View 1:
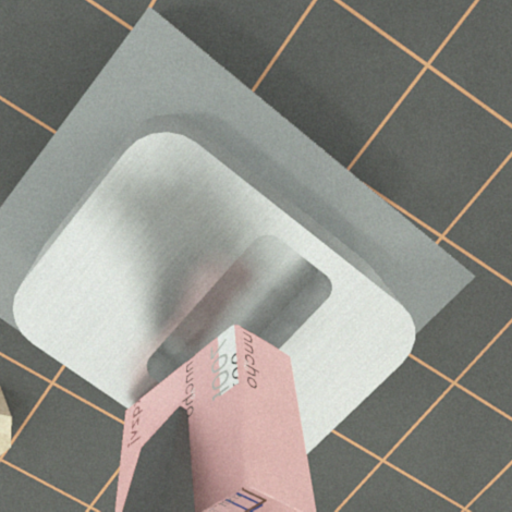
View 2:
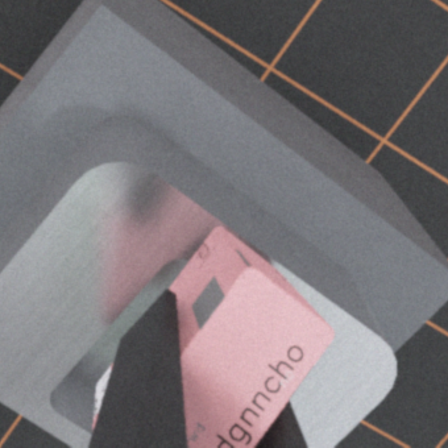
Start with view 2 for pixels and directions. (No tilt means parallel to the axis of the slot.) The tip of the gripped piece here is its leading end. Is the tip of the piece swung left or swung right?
It's swung left.
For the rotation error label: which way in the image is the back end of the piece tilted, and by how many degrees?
Right, 2.5°
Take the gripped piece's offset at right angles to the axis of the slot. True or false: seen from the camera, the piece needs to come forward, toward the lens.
False
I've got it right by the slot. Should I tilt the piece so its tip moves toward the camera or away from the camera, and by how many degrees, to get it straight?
Tip toward the camera, 18.5°
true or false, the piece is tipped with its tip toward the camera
false
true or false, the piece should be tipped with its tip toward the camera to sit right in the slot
true
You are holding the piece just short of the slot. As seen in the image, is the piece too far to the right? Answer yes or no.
Yes
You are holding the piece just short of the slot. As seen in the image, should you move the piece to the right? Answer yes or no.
No
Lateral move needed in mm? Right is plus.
-9.8 mm
